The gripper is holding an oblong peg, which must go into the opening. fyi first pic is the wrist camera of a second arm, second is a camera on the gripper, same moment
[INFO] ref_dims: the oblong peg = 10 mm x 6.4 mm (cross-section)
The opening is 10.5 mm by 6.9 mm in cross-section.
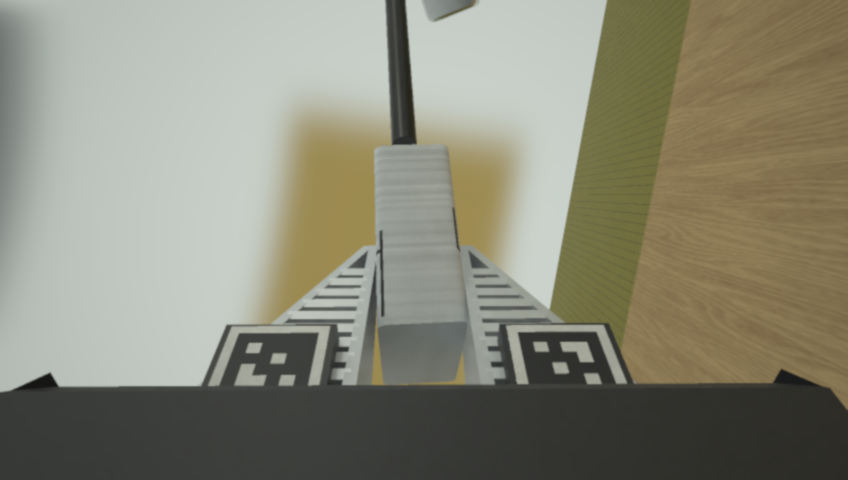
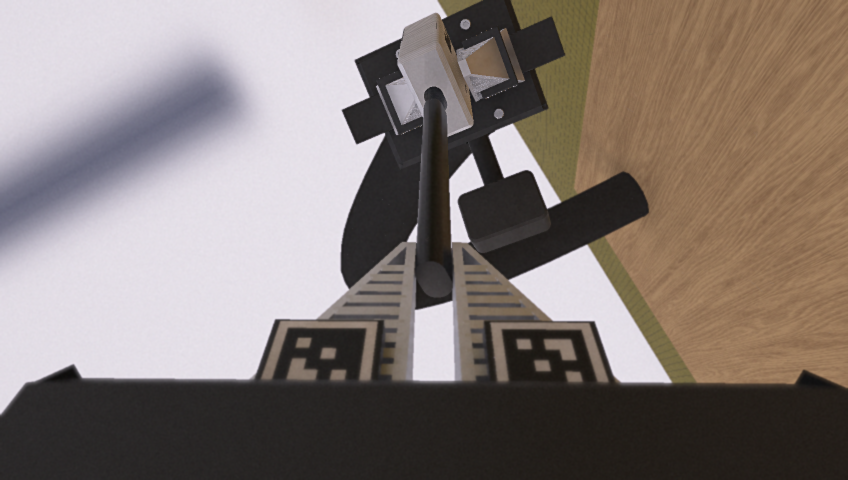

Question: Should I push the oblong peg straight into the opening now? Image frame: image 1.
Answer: Yes. It's lined up and straight, so push it straight in.
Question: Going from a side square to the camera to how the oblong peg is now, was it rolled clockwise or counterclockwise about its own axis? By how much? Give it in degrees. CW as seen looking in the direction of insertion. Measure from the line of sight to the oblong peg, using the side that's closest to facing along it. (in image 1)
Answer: Counterclockwise, 2.3 deg
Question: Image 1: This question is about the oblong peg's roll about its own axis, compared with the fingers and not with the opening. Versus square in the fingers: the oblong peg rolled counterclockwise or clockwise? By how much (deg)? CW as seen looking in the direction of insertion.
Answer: Counterclockwise, 24.2 deg
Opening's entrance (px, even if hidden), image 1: [406, 183]
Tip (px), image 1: [404, 150]
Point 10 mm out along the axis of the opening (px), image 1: [404, 152]
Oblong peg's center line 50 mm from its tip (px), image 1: [396, 27]
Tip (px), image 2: [435, 112]
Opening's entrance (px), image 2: [435, 100]
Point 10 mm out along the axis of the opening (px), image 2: [435, 111]
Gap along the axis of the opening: 10.9 mm
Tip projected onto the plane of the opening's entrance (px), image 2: [435, 100]
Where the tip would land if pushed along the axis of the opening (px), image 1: [406, 184]
